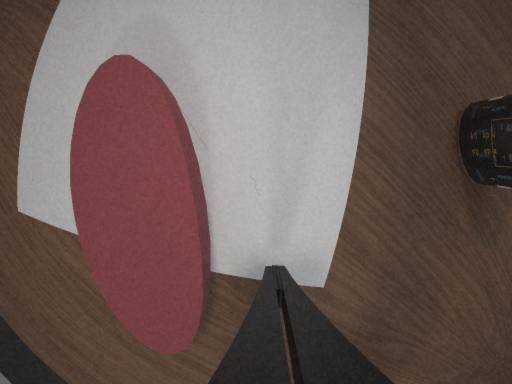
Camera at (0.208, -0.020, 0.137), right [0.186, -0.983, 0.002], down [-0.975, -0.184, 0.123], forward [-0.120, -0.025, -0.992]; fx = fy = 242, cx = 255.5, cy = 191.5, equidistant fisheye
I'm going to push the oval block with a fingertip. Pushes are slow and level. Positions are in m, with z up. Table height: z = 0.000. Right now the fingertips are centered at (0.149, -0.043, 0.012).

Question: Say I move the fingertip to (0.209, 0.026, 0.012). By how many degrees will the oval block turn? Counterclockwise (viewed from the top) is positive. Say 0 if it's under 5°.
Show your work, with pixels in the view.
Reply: The push goes from (274, 273) to (170, 143).
In the view, it goes mostly up.
The center of mass is at (137, 215).
The push's line passes right of the center of mass.
Pushing up, right of the center of mass, turns it counterclockwise.
Answer: 13

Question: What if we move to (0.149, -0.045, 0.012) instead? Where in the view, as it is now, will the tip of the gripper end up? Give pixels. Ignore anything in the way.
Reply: (278, 273)

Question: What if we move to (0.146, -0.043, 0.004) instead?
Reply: (272, 271)

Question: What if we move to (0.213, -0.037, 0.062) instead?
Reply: (310, 154)

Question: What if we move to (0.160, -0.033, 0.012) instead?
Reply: (261, 252)

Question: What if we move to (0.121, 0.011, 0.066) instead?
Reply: (146, 354)

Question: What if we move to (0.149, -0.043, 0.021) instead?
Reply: (275, 281)
